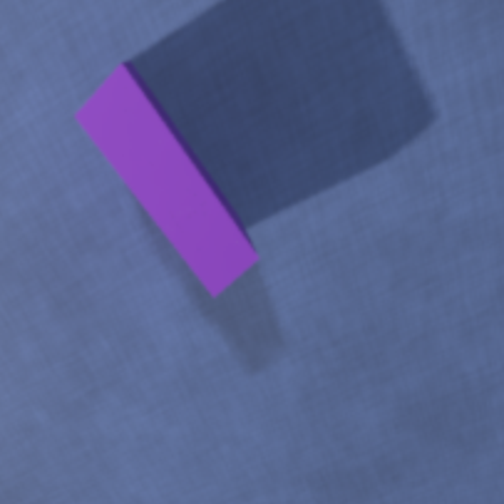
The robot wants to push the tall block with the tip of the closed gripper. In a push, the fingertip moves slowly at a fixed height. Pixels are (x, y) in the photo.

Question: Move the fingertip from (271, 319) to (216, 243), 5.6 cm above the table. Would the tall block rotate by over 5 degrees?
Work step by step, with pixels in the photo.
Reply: In the photo, it goes mostly up.
The center of mass is at (170, 174). Projected to the push's height, it's at (171, 183).
The push's line passes through the center of mass.
Pushing up, through the center of mass, slides it with almost no turn.
Answer: No.
